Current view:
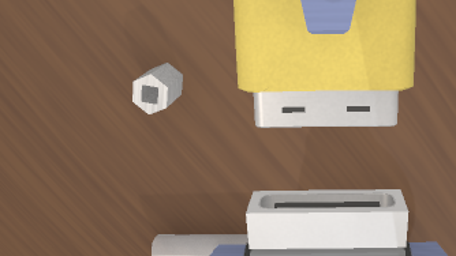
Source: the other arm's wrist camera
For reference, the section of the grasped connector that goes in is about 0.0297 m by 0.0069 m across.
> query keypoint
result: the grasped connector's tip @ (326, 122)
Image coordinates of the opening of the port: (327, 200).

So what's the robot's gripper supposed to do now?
It's lined up and straight, so push it straight in.
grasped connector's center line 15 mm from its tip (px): (325, 52)
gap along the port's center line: 18.2 mm
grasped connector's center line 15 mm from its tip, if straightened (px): (325, 52)
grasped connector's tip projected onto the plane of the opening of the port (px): (327, 200)
